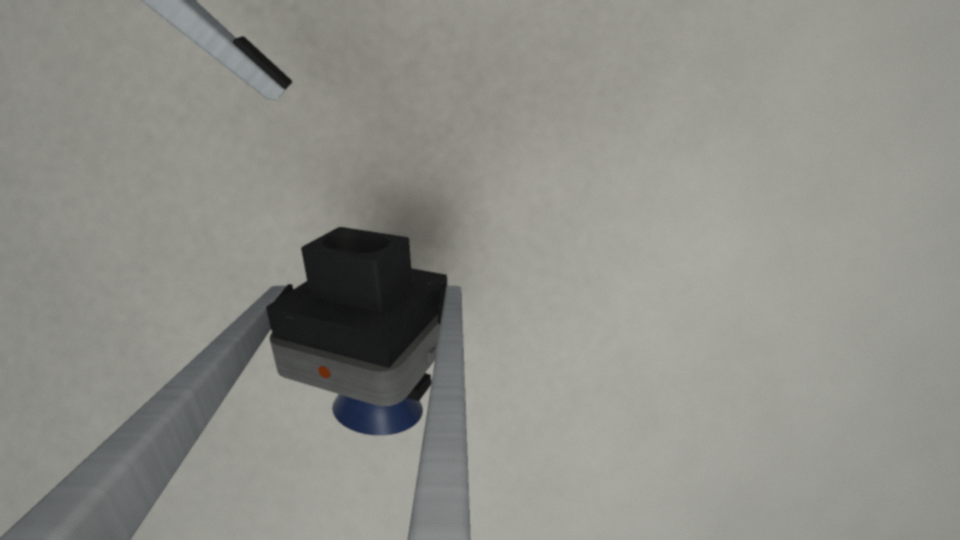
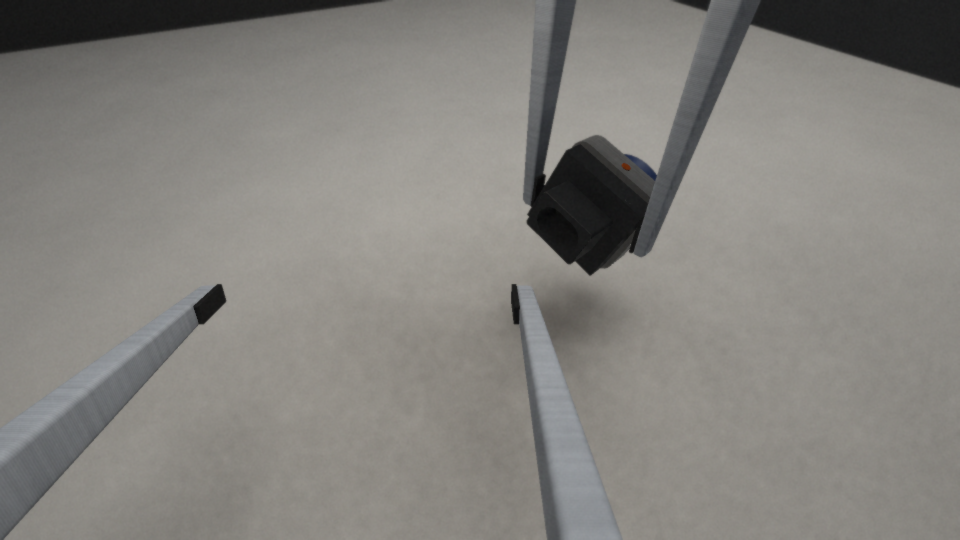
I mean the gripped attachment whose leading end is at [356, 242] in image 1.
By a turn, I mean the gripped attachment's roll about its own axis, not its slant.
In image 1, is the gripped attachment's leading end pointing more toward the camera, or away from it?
Toward
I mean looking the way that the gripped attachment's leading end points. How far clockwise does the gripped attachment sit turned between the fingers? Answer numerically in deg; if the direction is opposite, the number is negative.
-21
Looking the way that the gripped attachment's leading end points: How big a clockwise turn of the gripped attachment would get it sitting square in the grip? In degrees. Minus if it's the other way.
21
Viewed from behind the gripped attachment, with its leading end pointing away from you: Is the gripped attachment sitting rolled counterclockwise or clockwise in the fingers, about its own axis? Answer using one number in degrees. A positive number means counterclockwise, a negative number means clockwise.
21
